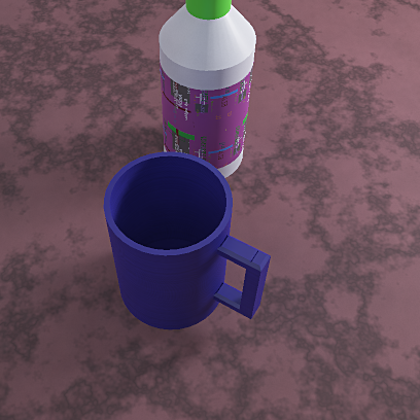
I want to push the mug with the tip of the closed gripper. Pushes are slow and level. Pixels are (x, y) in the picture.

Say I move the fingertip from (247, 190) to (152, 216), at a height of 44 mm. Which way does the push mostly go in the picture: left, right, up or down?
left

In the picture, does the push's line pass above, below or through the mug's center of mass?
Above it

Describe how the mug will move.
It slides, and turns counterclockwise by about 30° (seen from above).
